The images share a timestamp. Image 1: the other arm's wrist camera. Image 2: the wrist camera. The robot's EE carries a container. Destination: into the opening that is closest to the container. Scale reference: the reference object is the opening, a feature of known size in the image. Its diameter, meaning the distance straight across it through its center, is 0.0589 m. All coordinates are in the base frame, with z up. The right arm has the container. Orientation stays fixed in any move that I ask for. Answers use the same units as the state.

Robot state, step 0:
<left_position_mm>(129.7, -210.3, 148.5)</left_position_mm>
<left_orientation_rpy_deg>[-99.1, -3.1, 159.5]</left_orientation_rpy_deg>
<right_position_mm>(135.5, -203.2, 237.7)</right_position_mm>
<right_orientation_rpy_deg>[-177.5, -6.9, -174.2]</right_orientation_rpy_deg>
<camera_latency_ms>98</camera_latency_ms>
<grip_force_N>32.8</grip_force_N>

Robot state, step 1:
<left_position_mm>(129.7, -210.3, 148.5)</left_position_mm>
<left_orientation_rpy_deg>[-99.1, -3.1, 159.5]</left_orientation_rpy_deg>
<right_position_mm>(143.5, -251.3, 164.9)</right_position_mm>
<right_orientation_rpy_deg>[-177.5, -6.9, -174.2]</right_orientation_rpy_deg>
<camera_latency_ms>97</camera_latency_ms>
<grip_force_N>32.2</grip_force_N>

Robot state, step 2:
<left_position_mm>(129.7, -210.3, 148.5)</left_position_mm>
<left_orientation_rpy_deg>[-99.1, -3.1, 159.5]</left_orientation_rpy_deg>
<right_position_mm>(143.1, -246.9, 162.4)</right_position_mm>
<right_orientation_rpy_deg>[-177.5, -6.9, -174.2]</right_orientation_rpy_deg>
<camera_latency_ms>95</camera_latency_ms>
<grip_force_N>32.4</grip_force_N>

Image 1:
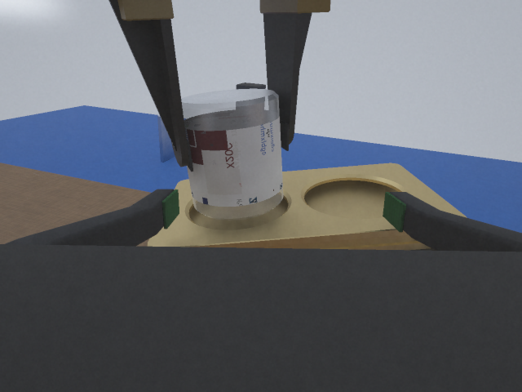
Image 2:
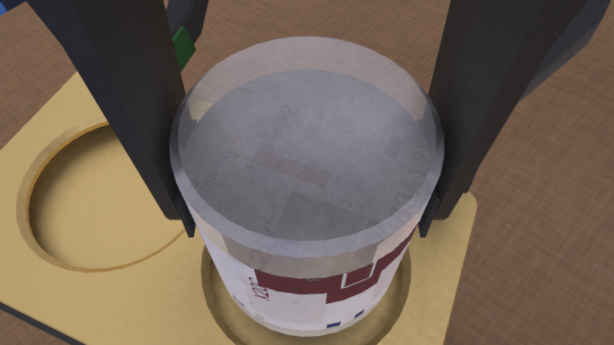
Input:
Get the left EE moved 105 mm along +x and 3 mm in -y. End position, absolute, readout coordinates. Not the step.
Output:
(234.7, -213.3, 148.5)
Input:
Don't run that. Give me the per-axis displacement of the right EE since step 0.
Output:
(7.6, -43.7, -75.3)
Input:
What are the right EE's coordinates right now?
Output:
(143.1, -246.9, 162.4)
